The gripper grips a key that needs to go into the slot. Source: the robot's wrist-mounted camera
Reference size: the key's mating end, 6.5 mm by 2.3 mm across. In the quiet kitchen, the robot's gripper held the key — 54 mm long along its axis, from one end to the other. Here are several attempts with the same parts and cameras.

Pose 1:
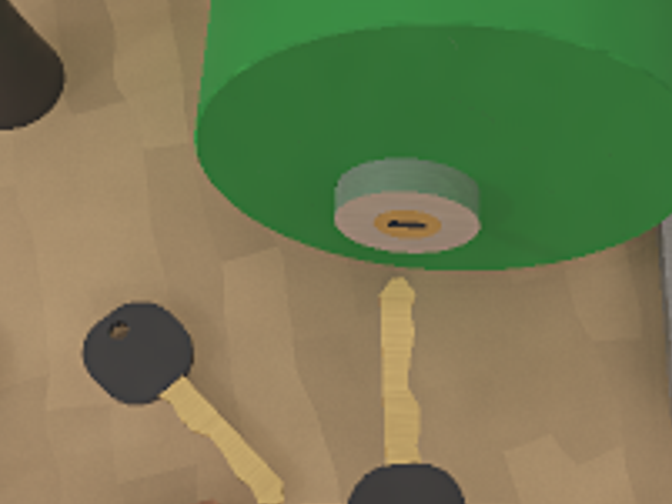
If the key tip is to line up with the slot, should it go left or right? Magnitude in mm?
Right, 1 mm

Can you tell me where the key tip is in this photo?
[397, 279]

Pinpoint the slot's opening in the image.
[407, 224]

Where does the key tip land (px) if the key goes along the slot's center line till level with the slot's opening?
[400, 225]

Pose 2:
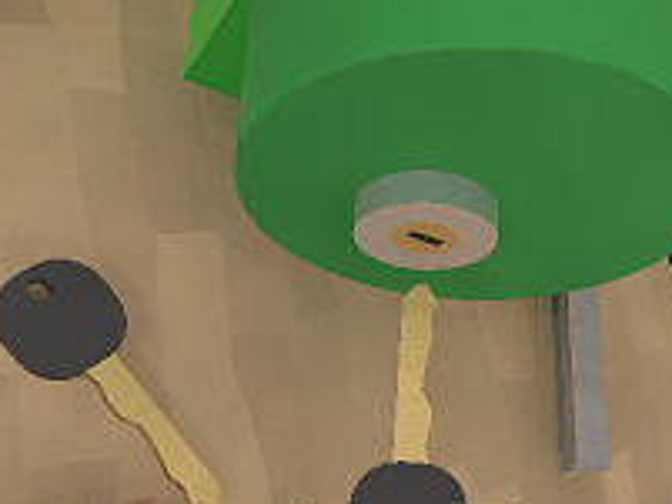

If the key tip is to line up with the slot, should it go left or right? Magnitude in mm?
Right, 1 mm

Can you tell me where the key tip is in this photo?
[421, 287]

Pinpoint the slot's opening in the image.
[425, 238]

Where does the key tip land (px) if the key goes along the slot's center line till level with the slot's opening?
[422, 250]
